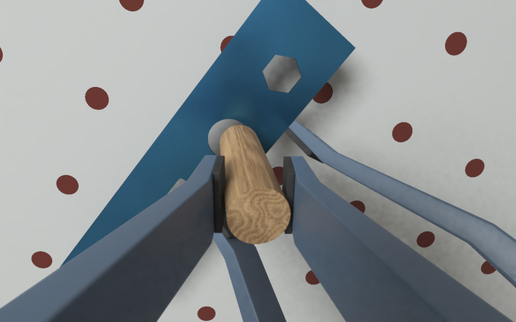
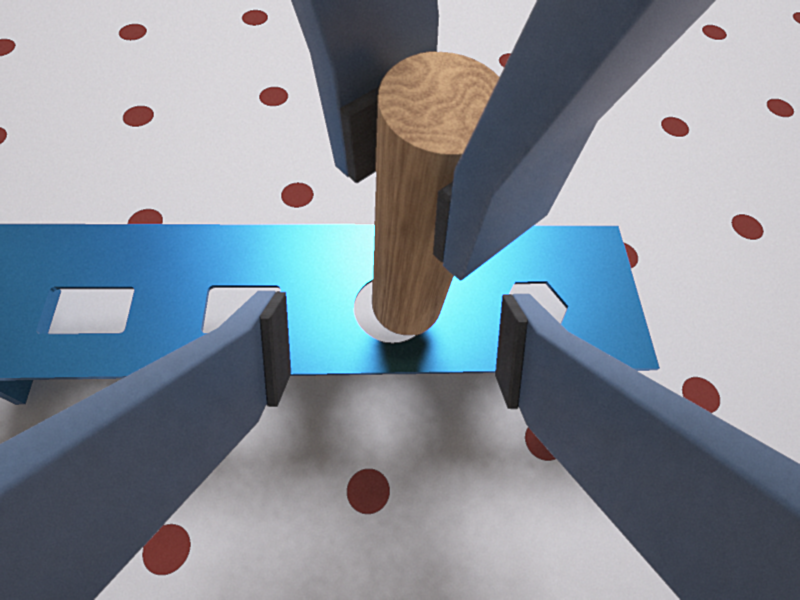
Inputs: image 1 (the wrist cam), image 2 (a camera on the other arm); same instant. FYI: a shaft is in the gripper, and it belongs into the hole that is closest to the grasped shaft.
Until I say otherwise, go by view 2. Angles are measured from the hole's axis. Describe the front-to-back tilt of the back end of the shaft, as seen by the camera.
Leaning toward the camera
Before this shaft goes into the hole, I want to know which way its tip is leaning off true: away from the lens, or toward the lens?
Away from the lens
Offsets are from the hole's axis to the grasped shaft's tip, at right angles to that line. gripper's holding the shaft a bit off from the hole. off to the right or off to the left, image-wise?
to the right
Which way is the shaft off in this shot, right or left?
It's off to the right.
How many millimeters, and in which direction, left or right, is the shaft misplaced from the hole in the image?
3.9 mm, right
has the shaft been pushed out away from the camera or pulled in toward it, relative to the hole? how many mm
pulled in toward the camera, 2.9 mm
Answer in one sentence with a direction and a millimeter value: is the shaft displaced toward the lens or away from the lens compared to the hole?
It is displaced 2.9 mm toward the lens.
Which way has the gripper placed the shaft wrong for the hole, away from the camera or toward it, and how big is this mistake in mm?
Toward the camera, 2.9 mm.
